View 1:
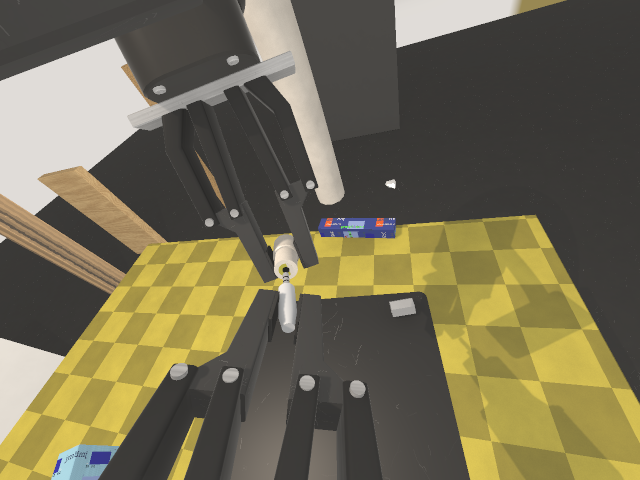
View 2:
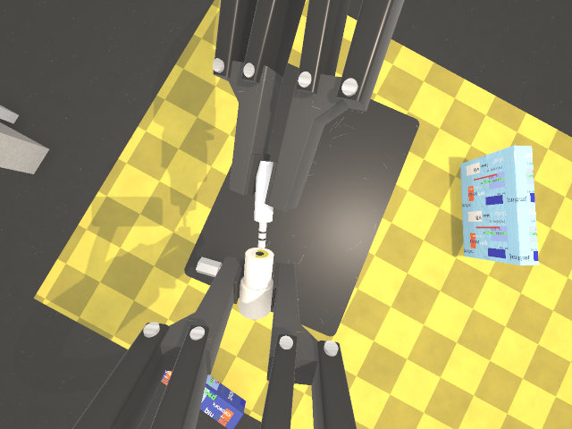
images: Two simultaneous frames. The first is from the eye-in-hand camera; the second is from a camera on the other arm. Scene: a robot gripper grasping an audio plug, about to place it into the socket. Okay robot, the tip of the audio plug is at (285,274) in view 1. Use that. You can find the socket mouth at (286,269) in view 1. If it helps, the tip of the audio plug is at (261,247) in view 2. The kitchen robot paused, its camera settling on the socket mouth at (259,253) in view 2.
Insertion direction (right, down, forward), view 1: [-0.12, -0.44, 0.89]
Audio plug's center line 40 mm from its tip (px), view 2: (266,162)

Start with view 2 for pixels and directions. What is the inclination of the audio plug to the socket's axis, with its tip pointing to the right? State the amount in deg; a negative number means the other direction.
+1.6

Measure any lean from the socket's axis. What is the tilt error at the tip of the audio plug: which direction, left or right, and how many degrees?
Right, 1.6°
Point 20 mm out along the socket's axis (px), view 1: (285,291)
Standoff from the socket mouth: 3 mm
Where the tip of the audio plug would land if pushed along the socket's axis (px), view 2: (261,252)

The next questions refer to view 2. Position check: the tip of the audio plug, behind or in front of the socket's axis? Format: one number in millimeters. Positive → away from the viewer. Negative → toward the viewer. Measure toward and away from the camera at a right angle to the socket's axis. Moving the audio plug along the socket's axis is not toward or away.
+1
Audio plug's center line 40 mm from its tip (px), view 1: (288,327)
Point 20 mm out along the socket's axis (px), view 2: (263,213)
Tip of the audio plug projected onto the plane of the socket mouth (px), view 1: (285,271)
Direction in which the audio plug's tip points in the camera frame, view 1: [-0.15, -0.44, 0.89]
